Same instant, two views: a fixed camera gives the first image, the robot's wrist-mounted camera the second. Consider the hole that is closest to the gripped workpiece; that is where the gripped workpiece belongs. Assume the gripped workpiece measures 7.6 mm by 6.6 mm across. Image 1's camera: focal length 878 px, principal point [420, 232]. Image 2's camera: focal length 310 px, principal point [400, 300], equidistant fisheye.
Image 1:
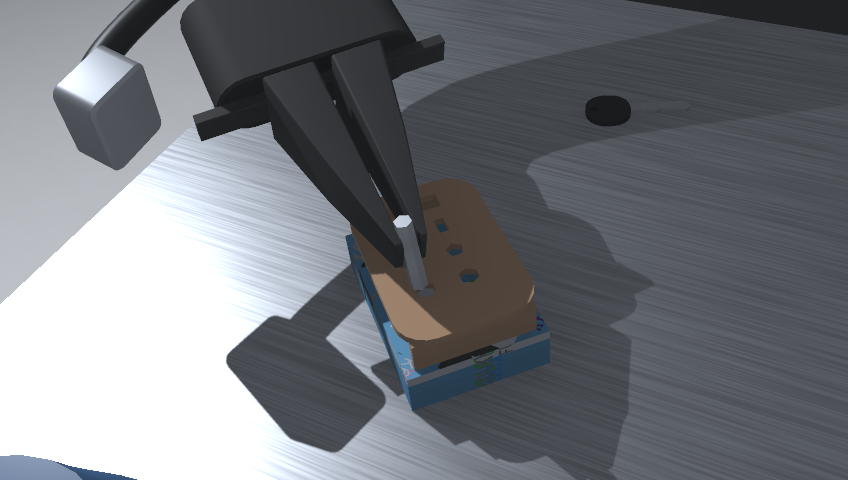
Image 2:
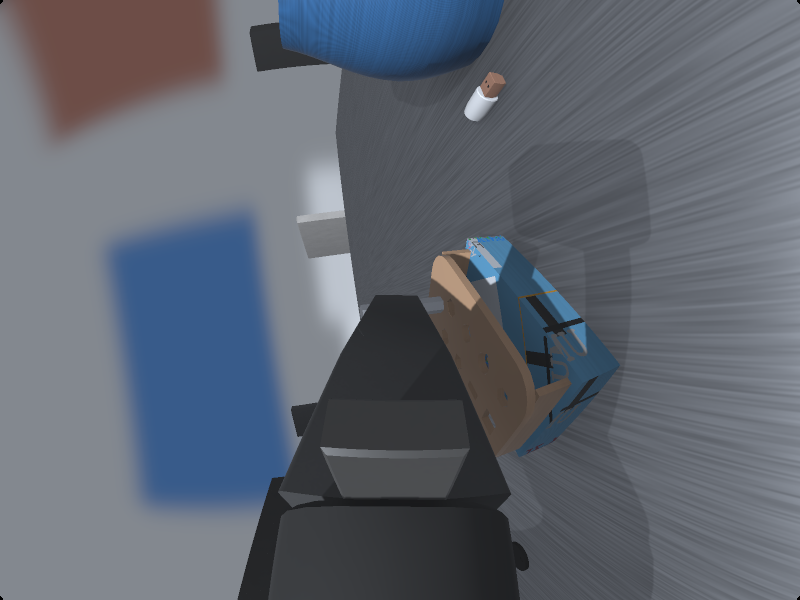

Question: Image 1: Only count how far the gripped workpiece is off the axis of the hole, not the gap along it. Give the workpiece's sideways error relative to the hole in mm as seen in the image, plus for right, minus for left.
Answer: -2.4 mm
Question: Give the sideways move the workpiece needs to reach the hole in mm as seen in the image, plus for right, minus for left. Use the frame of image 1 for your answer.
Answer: +2.4 mm
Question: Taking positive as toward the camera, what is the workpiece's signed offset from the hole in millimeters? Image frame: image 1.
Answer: +1.3 mm
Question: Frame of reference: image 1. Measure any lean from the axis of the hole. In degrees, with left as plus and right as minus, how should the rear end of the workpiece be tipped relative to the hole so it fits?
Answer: -5°
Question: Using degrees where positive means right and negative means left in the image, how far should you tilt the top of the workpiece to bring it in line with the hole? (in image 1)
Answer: 5°
